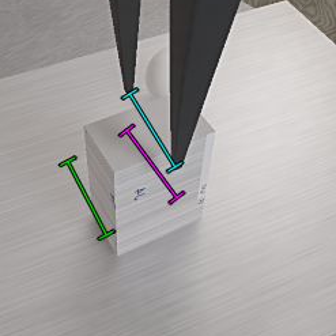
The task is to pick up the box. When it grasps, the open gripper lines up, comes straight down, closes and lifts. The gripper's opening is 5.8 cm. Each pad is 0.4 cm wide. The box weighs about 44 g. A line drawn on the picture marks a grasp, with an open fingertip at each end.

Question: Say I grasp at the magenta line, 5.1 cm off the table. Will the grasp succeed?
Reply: Yes
